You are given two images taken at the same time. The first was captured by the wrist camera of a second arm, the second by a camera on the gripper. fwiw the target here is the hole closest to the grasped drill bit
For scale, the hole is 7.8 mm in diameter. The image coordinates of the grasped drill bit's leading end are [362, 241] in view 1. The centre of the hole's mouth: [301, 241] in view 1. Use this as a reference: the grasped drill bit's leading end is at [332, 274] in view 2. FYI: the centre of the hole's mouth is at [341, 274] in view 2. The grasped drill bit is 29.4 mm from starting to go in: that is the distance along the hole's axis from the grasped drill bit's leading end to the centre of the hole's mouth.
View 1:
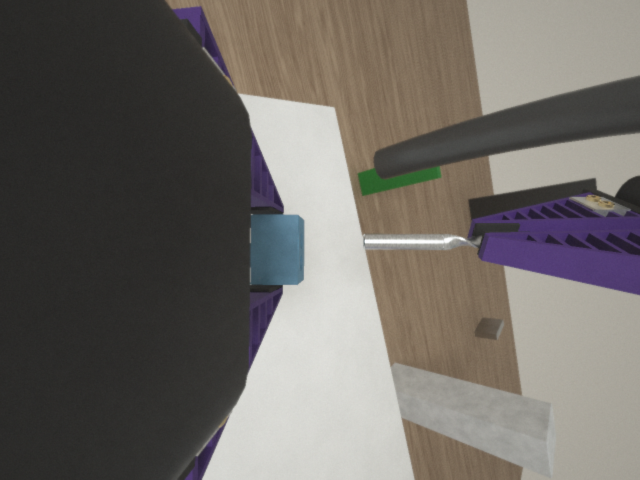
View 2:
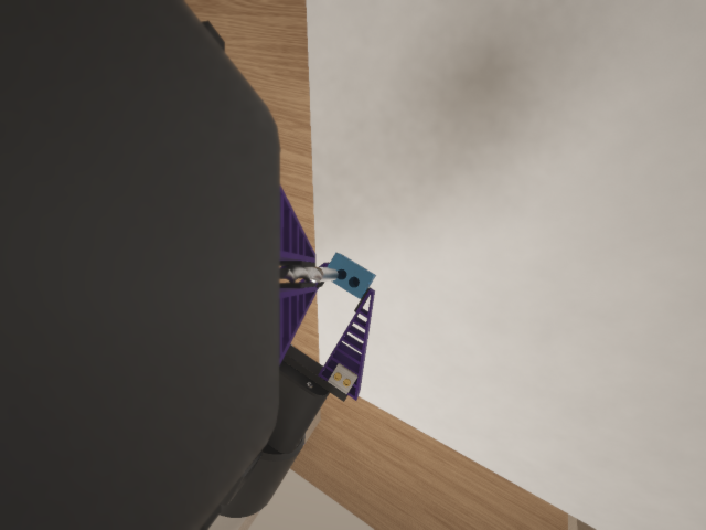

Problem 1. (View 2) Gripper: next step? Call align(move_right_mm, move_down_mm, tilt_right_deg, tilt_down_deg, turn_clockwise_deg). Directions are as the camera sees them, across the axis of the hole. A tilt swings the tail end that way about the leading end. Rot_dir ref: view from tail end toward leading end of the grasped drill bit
align(0.0, 0.0, 0, 0, 0)
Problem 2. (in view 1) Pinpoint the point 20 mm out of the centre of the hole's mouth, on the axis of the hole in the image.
[342, 241]
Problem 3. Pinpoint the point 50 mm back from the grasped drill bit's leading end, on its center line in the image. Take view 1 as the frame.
[470, 242]
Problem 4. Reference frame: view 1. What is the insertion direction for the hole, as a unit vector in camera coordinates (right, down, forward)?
[-1.00, -0.01, 0.05]
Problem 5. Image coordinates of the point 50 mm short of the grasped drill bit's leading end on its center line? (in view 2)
[307, 274]
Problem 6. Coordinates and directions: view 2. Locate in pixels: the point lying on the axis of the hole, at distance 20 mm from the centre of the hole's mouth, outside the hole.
[335, 274]
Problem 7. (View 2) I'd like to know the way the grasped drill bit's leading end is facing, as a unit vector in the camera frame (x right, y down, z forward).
[0.13, 0.01, 0.99]
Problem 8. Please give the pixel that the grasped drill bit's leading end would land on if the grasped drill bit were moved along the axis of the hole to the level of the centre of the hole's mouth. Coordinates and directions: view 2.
[341, 274]
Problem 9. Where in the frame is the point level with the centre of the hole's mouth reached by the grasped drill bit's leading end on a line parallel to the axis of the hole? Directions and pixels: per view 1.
[301, 241]
